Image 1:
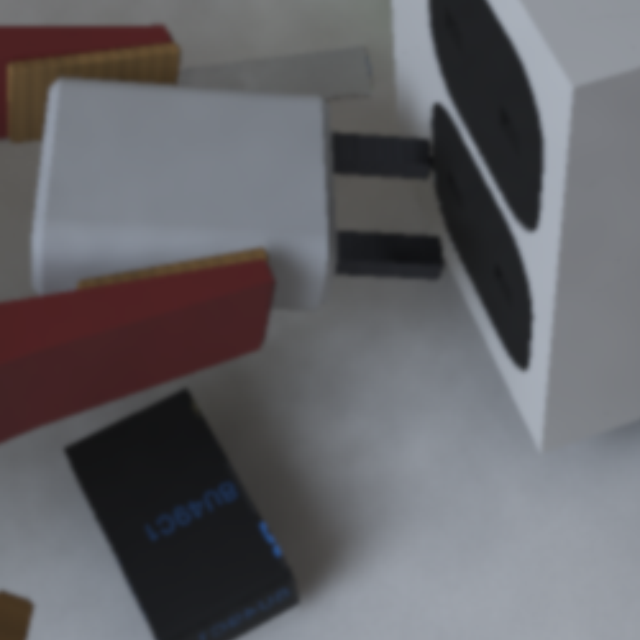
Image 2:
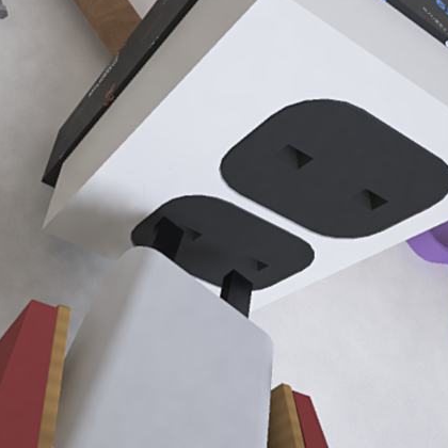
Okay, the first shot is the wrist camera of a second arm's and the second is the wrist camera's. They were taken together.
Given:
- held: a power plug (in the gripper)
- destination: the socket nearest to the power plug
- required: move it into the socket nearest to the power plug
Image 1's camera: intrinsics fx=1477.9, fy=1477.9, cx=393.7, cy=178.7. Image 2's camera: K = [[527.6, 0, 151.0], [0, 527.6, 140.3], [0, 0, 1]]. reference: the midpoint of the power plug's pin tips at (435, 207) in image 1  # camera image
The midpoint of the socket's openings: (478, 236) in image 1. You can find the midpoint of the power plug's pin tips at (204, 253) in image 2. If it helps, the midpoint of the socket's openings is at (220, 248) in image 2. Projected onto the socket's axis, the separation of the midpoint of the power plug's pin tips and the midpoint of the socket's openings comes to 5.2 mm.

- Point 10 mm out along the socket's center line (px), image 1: (423, 254)
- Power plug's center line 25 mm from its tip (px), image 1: (289, 198)
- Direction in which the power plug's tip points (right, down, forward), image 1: [0.98, 0.06, 0.17]
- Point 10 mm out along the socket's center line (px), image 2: (218, 283)
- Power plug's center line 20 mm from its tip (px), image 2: (188, 311)
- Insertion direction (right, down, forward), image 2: [0.13, -0.73, 0.67]
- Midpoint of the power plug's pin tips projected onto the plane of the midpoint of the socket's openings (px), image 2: (205, 235)
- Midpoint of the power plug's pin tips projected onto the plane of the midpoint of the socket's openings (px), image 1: (463, 198)
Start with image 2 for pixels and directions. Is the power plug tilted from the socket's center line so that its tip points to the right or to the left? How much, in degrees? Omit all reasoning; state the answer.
Right, 6.6°
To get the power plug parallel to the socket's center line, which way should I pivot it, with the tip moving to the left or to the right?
Left
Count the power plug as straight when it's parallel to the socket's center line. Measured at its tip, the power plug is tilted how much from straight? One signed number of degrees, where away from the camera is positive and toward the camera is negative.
+19.2°
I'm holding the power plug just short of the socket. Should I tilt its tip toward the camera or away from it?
Toward the camera.
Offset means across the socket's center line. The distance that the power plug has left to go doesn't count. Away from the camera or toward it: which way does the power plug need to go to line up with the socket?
away
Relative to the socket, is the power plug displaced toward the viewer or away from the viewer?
Toward the viewer
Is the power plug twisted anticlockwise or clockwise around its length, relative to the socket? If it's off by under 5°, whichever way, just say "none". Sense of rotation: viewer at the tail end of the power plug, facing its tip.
none
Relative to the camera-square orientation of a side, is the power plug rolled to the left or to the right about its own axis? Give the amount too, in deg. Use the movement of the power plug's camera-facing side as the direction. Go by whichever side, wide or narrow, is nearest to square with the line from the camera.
Right, 26.8°
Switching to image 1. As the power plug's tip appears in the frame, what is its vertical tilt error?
Tip tilted down
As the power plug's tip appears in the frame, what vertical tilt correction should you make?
Tip tilted up
